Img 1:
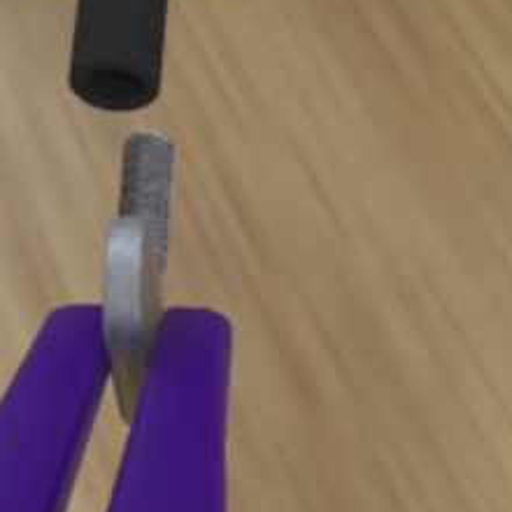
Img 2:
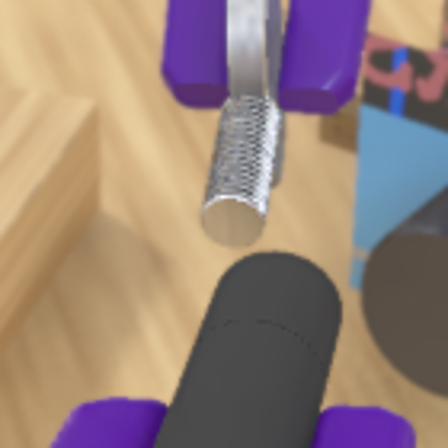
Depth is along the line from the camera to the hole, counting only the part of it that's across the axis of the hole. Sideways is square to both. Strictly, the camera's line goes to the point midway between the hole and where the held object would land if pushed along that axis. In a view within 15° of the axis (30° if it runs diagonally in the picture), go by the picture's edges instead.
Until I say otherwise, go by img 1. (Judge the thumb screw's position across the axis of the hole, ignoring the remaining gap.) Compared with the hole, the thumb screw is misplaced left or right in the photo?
Right
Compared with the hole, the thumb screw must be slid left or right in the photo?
Left
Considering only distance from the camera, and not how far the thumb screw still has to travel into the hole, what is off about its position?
It is too close to the camera
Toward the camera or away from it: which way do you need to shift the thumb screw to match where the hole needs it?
Away
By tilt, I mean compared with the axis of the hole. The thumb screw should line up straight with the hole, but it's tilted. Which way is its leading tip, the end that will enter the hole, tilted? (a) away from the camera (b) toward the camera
a
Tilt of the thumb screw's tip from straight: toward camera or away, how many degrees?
Away, 13°
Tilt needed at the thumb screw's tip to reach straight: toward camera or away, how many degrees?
Toward, 13°
